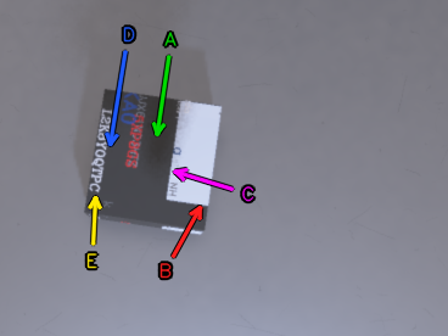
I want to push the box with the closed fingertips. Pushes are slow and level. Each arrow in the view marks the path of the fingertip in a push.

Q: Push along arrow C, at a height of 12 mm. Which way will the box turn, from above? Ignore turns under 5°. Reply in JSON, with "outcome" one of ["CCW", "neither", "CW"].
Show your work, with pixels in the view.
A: The push goes from [232, 189] to [175, 171].
In the view, it goes mostly left.
The center of mass is at [153, 163].
The push's line passes through the center of mass.
Pushing left, through the center of mass, slides it with almost no turn.
Answer: {"outcome": "neither"}
